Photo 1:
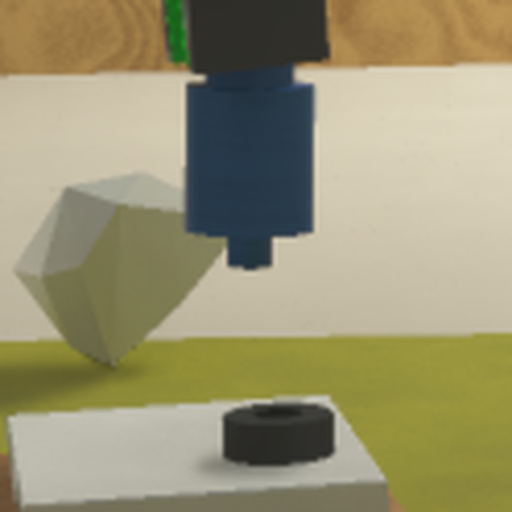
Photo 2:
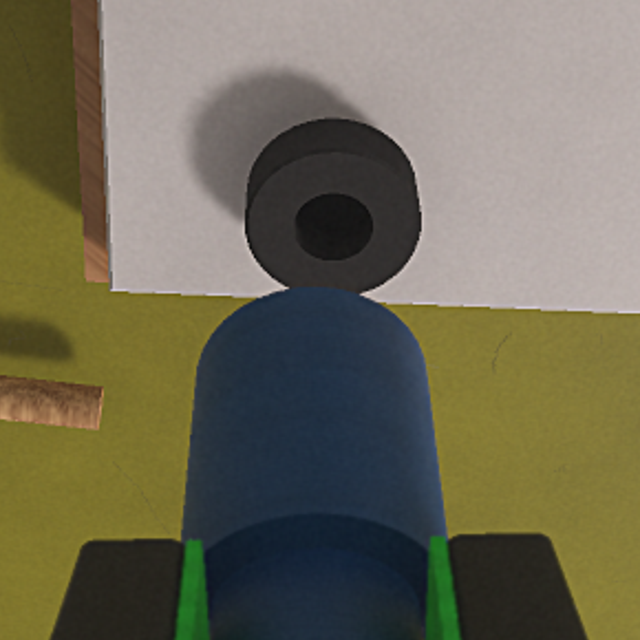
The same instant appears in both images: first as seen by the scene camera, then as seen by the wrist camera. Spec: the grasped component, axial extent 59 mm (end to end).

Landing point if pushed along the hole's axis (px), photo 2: (308, 193)
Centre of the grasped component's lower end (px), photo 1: (249, 266)
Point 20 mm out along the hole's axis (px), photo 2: (337, 333)

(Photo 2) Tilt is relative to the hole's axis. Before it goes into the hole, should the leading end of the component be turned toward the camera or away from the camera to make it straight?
away
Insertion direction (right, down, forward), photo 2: [-0.01, -0.57, 0.82]
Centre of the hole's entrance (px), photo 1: (277, 413)
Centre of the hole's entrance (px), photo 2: (333, 227)

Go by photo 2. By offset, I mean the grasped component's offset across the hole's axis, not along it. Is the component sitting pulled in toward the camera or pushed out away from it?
Pulled in toward the camera, 4.6 mm.

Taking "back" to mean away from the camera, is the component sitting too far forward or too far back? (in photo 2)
too far forward
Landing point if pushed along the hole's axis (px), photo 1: (255, 418)
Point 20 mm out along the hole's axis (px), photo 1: (273, 302)
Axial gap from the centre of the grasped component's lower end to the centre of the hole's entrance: 27.2 mm
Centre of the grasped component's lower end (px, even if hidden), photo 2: (310, 340)

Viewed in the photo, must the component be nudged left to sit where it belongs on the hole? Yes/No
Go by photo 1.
No

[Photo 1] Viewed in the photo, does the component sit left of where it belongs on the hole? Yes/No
Yes

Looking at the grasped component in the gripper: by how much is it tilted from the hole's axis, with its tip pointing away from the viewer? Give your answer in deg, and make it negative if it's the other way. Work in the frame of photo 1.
-1

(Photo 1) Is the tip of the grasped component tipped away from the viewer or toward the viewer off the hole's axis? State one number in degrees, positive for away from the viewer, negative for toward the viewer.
-1
